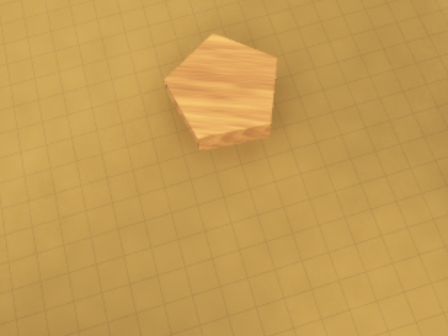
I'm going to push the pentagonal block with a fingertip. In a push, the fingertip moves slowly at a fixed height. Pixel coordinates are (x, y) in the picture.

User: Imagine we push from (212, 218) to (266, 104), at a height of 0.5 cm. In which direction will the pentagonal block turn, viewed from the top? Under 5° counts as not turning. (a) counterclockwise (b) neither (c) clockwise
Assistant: a

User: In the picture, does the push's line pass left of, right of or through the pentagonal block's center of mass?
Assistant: Right of it
